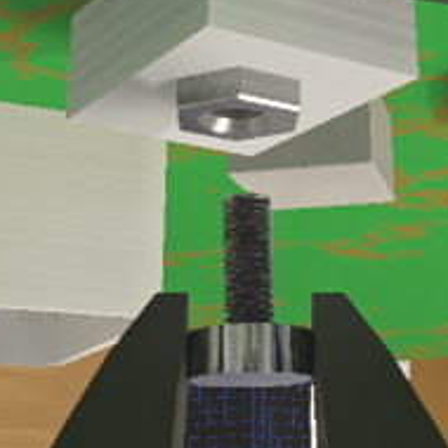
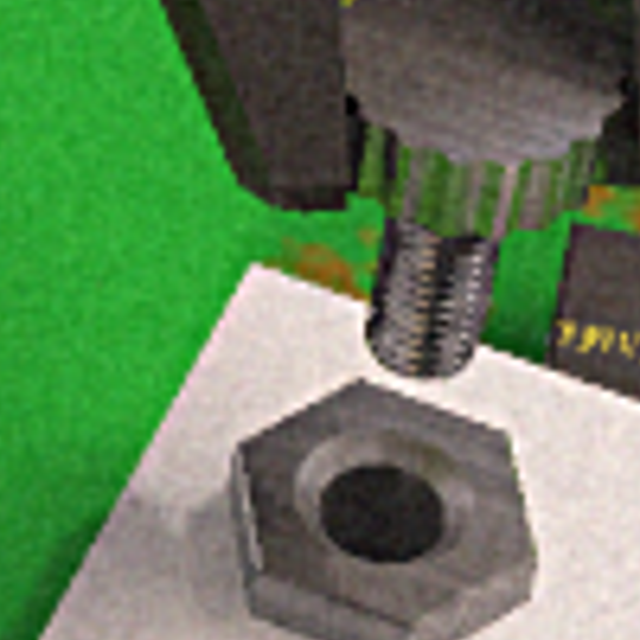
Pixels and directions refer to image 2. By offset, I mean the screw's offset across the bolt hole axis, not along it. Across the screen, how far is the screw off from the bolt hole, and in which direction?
0.7 mm to the right
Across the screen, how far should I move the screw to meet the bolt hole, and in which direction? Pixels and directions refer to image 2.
0.7 mm to the left
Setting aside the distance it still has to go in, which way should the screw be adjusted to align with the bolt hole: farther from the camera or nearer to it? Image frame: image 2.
Nearer
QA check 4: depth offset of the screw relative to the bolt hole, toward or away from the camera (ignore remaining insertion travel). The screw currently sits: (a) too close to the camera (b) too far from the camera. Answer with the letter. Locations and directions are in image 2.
b
